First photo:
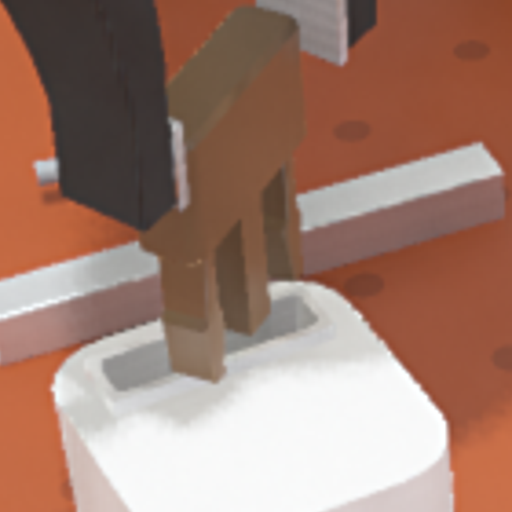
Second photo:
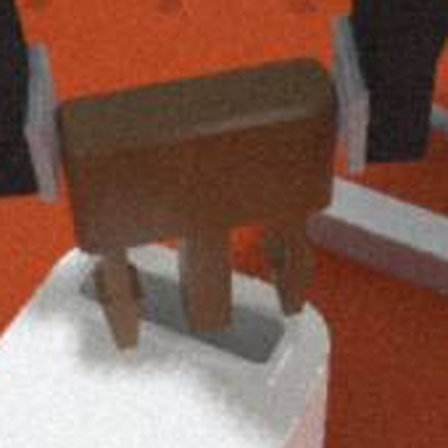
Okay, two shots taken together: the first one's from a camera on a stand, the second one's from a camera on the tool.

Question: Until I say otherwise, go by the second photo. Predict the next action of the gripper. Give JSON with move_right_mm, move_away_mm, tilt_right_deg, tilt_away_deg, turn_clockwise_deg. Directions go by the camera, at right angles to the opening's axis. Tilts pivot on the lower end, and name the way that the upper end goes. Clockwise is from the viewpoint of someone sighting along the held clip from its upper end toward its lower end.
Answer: {"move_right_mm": -3.9, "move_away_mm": 2.9, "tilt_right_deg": 0, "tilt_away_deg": 2, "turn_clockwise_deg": 39}
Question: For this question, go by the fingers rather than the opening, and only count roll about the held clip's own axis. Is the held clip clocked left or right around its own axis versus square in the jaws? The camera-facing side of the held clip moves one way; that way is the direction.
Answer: Right
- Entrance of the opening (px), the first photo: (209, 342)
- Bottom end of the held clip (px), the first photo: (238, 320)
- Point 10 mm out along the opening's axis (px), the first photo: (201, 288)
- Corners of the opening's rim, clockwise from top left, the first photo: (95, 361), (297, 292), (321, 322), (117, 394)
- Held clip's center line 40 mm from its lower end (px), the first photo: (215, 98)
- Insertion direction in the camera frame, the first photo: [0.02, 0.74, 0.67]
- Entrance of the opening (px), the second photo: (180, 308)
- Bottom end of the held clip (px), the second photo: (205, 311)
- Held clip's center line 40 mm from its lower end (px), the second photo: (197, 125)
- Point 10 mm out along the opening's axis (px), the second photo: (177, 266)
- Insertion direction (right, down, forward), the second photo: [0.04, 0.74, 0.67]
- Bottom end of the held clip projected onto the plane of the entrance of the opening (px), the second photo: (206, 321)
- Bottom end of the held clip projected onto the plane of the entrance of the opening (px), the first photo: (240, 334)
